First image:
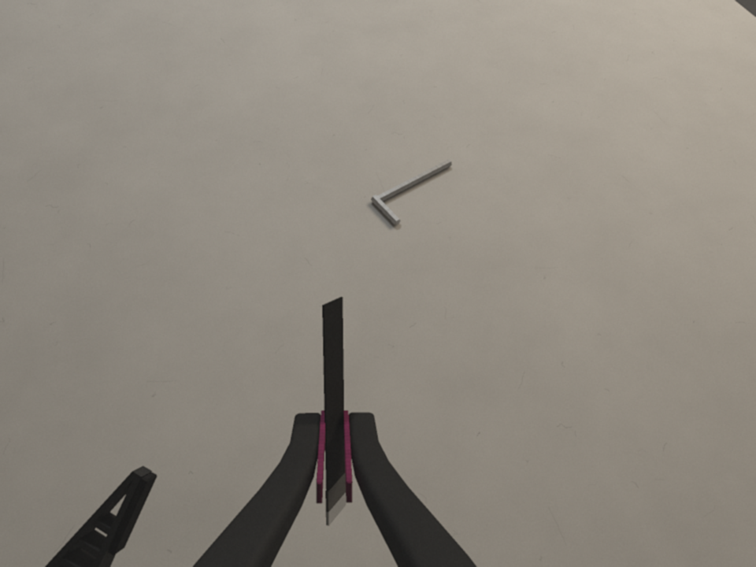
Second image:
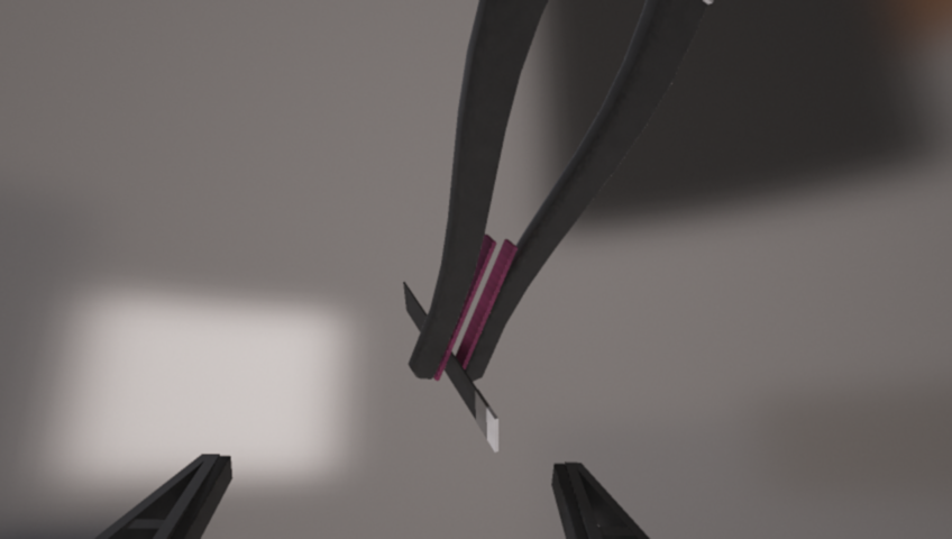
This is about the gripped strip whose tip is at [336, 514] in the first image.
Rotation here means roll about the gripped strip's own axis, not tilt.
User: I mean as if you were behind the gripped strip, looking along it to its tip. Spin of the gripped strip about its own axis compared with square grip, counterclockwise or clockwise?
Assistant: clockwise

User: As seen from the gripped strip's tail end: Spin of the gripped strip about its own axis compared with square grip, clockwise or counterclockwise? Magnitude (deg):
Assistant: 27° clockwise

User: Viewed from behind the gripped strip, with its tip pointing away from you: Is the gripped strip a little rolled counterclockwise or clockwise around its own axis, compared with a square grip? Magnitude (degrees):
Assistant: 27° clockwise
